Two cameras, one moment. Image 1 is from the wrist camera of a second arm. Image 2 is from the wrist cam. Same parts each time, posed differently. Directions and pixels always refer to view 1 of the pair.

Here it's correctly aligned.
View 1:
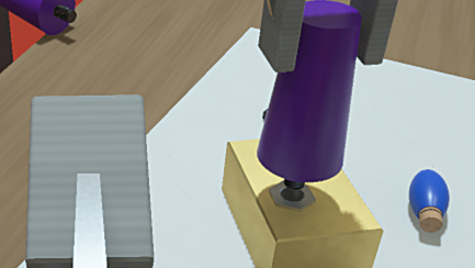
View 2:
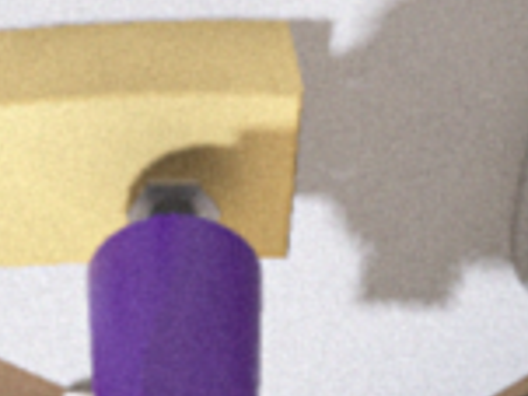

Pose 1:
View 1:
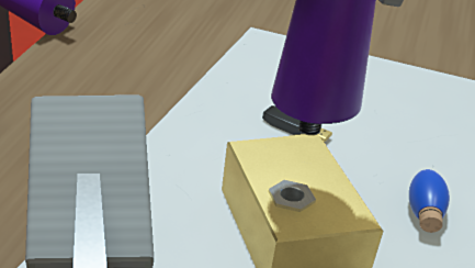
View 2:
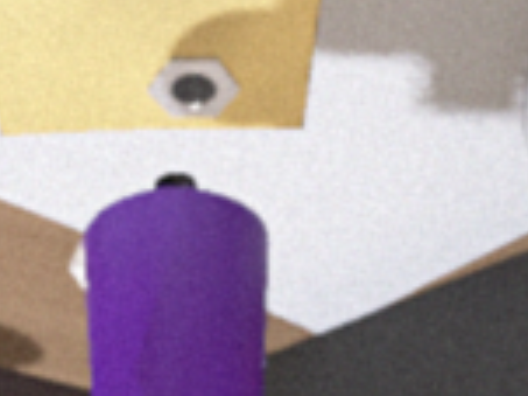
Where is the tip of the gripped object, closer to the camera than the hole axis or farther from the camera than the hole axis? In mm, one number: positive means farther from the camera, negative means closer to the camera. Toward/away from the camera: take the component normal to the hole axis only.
+4.7
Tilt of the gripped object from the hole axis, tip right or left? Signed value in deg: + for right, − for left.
0.0
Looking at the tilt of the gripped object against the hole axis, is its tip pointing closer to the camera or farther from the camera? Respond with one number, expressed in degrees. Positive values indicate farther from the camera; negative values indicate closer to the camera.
0.0

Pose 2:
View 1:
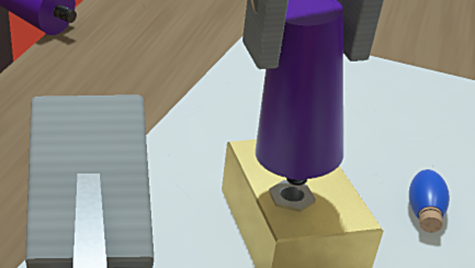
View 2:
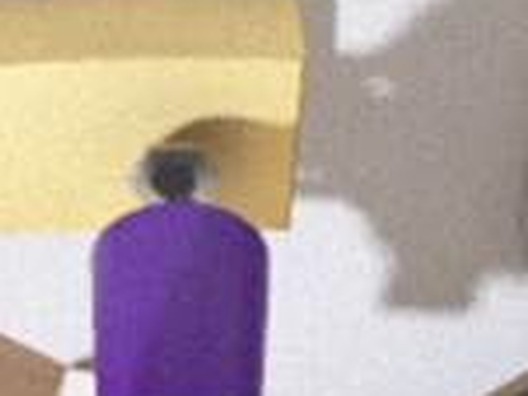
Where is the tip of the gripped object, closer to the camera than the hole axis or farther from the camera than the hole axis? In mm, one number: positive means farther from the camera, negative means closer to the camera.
-1.4
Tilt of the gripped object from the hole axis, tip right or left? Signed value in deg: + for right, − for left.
+5.6
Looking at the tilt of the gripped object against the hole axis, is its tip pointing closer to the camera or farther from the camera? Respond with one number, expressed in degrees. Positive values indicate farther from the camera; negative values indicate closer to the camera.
+3.1

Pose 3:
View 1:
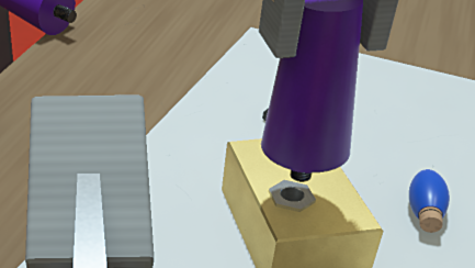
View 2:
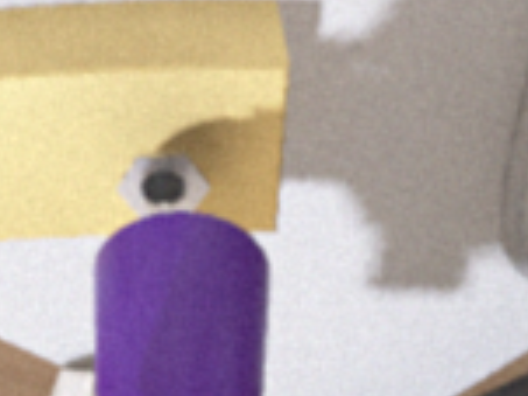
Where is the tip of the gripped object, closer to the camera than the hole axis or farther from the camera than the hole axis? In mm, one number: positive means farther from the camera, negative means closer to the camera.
-3.1
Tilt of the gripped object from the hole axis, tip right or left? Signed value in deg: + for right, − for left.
+2.0
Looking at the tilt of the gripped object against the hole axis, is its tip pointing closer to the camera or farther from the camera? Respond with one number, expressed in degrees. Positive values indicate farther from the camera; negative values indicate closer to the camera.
-0.5
